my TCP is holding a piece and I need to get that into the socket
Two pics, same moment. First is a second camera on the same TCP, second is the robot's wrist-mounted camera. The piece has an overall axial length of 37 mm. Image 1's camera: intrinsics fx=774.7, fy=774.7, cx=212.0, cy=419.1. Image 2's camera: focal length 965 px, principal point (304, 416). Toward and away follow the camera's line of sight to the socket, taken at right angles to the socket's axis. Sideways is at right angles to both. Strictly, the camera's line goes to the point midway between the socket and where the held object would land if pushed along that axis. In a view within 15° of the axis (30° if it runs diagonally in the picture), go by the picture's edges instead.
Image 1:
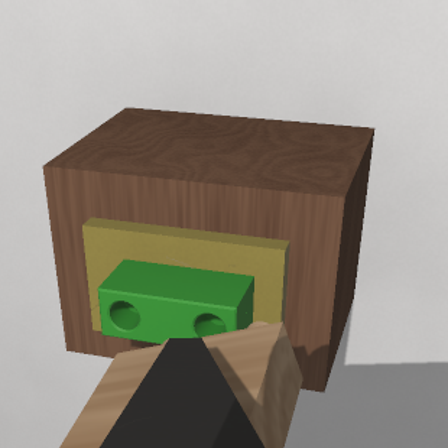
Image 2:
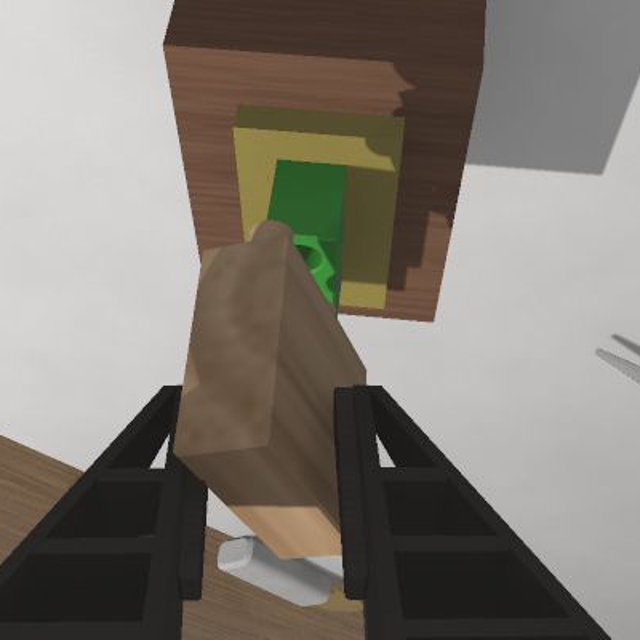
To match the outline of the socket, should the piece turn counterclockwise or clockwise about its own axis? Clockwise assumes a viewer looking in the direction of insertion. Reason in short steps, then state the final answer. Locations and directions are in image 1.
Across its tip, its midline runs from (163, 351) to (276, 330)
Matched to the socket, that would run from (159, 333) to (279, 349)
So it's rolled about 20° counterclockwise
=> Clockwise

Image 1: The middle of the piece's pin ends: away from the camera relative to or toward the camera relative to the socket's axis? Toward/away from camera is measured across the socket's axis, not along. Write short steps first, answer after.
Image 1: tip at (218, 341), socket at (165, 322)
Image 2: tip at (295, 270), socket at (301, 294)
Let g be the gap along the axis, d the offset away from image 1's camera, and s the offset to the right in image 1
s ≈ 10.2 mm
In image 1 it looks -2.8 mm out along the axis: 0.58 g + 0.82 d - 0.05 s = -2.8
In image 2 it looks -3.1 mm out along the axis: 0.82 g + 0.22 d - 0.53 s = -3.1
Solving: g = 4.4 mm, d = -5.9 mm
=> Toward

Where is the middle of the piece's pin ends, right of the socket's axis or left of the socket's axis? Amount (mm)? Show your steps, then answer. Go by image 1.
Tip at (218, 341), socket at (165, 322)
Gap along the axis ≈ 4.3 mm
Pushed straight in, it lands at (224, 330)
Its miss has a component of 53.9 px right
Scale that way ≈ 5.28 px/mm
Offset = 53.9 / 5.28 = 10.2 mm
=> 10.2 mm right

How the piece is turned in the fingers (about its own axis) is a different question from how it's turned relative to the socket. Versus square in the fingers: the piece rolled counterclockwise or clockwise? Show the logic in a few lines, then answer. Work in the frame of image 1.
Across its tip, its midline runs from (163, 351) to (276, 330)
Square in the fingers, that would run from (159, 332) to (279, 351)
So it's rolled about 22° counterclockwise
=> Counterclockwise

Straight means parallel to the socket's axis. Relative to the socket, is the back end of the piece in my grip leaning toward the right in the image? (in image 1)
Yes

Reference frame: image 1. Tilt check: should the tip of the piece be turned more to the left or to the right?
right
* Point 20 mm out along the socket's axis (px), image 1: (127, 378)
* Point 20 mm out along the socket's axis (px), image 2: (285, 407)
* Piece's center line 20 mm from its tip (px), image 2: (284, 391)
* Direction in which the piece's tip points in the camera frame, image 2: [0.06, -0.86, 0.50]
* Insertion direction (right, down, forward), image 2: [0.12, -0.88, 0.46]
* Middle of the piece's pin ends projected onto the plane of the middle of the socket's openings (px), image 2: (299, 246)

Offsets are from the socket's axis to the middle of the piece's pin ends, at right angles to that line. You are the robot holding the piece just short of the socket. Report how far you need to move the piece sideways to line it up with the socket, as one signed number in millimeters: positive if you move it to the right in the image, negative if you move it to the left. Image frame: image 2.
+1.4 mm

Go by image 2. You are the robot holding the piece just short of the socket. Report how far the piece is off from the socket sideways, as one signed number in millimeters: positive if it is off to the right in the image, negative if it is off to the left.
-1.4 mm
